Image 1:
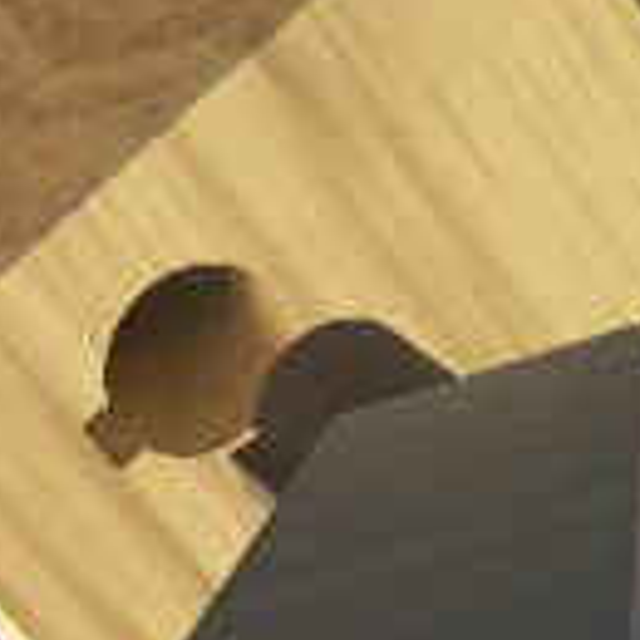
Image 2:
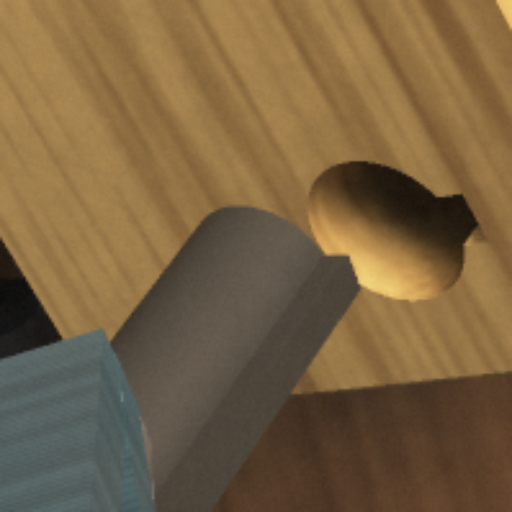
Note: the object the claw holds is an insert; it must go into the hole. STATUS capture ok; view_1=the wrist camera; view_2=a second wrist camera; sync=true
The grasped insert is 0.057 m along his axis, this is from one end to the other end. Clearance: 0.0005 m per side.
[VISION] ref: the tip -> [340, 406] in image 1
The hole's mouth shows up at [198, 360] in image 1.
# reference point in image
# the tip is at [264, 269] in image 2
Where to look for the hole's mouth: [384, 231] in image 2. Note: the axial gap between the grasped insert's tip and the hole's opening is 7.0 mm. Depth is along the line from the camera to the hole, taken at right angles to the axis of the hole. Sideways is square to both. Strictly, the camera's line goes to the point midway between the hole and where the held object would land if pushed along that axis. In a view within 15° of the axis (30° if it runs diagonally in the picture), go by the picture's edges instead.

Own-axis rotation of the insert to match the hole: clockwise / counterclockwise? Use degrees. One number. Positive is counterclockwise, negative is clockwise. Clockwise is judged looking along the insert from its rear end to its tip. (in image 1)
10.7
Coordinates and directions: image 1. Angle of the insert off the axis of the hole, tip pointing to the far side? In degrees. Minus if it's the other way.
0.7
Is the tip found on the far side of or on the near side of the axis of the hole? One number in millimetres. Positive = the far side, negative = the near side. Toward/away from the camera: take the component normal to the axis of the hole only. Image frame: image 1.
3.6
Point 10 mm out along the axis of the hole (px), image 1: [288, 428]
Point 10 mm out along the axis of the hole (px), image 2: [305, 340]
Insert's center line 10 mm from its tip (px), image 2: [182, 383]
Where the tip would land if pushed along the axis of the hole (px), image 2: [320, 196]
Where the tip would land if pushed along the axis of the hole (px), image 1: [276, 360]
